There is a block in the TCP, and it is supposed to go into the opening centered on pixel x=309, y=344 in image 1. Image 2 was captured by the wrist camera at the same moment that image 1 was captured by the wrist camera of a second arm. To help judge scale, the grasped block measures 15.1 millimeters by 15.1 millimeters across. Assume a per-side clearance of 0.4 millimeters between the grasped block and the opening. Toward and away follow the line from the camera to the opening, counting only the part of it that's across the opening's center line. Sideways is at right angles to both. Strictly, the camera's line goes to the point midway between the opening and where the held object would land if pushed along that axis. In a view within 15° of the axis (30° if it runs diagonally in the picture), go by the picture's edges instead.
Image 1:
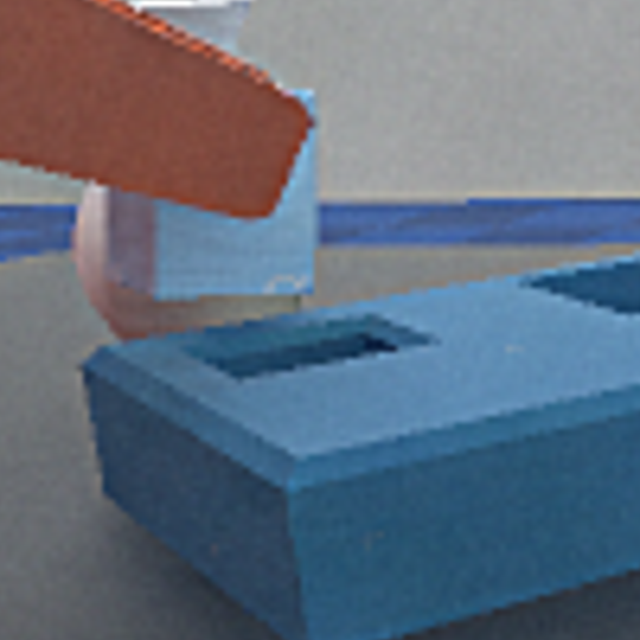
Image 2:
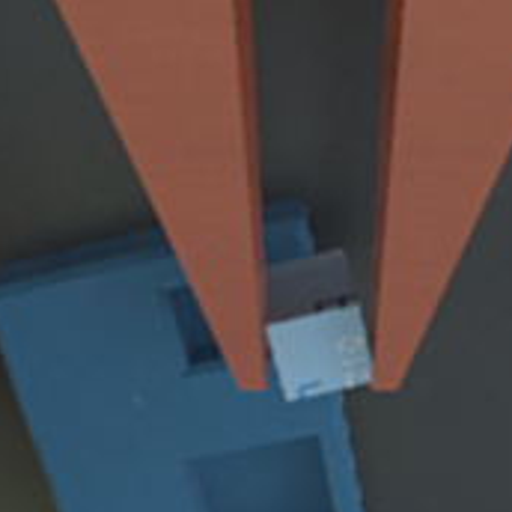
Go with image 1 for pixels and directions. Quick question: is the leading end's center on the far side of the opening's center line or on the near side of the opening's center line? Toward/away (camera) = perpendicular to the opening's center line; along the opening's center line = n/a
Far side
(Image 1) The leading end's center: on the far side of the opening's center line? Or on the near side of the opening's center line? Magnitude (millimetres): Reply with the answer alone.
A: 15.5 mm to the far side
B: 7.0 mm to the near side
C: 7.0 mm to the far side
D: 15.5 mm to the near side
A
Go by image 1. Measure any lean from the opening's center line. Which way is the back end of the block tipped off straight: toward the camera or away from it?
The back end is tipped away from the camera.
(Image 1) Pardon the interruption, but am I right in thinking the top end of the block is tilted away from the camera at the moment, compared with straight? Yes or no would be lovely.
Yes
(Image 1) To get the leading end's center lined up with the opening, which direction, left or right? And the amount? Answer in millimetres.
Right, 8.0 mm
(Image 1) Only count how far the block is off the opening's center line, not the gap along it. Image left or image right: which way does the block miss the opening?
Image left
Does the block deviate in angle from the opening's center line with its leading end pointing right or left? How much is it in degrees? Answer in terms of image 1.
Left, 8 deg
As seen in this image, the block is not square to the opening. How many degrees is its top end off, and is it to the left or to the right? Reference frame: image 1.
8 degrees, to the right
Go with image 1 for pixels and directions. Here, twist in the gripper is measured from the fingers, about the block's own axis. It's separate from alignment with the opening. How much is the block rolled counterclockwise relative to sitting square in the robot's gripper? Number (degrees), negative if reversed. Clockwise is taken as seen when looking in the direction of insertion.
12
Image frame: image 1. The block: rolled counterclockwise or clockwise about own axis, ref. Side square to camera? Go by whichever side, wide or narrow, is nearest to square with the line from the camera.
Counterclockwise
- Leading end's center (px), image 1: (210, 287)
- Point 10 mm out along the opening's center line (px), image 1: (293, 241)
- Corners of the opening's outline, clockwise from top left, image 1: (197, 347), (361, 318), (422, 341), (250, 374)
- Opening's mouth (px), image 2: (219, 322)
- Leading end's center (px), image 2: (310, 294)
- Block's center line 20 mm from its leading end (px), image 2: (321, 353)
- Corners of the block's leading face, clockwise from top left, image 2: (257, 268), (343, 247), (360, 319), (278, 339)
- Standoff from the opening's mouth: 4.0 mm
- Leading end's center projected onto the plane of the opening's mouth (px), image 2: (309, 286)
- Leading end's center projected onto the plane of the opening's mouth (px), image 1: (216, 325)
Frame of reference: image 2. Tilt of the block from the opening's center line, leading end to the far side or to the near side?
Near side
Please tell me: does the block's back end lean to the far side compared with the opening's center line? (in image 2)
Yes
